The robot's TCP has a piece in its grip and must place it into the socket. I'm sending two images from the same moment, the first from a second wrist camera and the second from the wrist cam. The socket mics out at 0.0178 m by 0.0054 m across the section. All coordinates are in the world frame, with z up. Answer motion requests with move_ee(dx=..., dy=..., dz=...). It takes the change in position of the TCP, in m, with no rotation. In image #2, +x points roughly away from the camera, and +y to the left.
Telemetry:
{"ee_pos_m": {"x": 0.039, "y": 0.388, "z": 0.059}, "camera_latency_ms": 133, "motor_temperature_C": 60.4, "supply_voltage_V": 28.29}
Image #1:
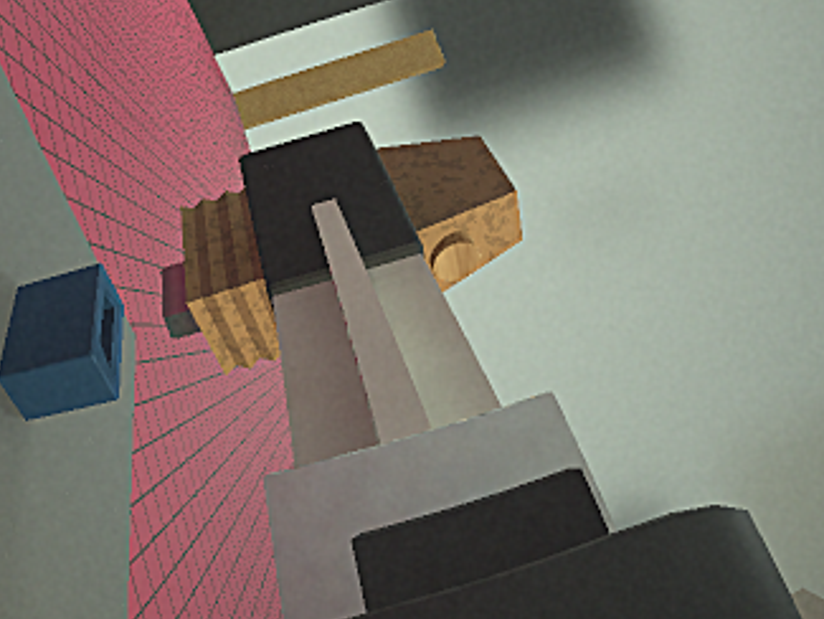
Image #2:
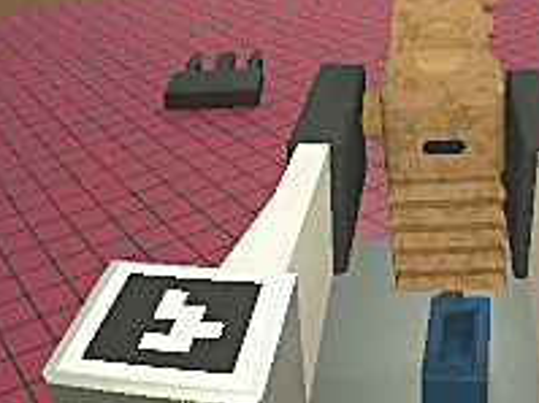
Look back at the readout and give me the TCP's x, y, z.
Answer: {"x": 0.039, "y": 0.388, "z": 0.059}
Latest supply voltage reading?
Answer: 28.29 V
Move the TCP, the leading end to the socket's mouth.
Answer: move_ee(dx=-0.002, dy=-0.001, dz=-0.010)
